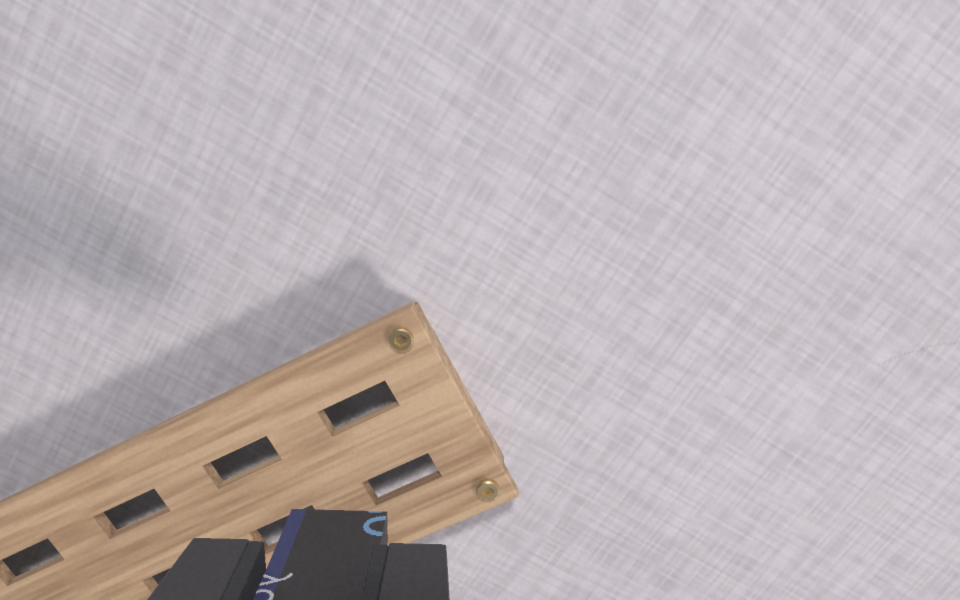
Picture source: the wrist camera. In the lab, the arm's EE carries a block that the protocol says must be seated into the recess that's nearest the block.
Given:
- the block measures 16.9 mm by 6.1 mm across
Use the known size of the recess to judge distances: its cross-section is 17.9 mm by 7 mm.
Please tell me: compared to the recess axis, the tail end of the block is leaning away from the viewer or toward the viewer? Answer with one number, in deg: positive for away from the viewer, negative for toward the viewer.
0

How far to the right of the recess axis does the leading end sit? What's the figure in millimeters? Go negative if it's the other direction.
+3.9

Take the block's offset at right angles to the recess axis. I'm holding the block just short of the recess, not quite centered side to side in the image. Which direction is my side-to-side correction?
Leftward.

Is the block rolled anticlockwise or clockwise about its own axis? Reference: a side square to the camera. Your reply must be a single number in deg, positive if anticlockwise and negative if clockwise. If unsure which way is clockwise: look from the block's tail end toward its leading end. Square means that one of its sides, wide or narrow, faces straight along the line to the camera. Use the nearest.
+17

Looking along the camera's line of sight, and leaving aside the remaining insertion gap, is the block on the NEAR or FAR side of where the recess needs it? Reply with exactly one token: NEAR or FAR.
FAR

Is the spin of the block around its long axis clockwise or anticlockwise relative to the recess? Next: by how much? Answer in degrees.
Clockwise, 28°

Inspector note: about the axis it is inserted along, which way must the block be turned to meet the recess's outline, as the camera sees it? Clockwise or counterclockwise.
counterclockwise

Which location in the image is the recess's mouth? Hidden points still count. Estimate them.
(358, 408)

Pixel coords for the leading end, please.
(340, 524)

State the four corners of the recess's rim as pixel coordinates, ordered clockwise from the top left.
(316, 412), (385, 380), (400, 405), (332, 436)

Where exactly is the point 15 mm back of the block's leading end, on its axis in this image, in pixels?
(323, 579)

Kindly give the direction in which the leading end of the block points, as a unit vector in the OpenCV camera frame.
[0.02, -0.32, 0.95]

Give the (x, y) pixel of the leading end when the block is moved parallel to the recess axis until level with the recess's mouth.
(373, 416)
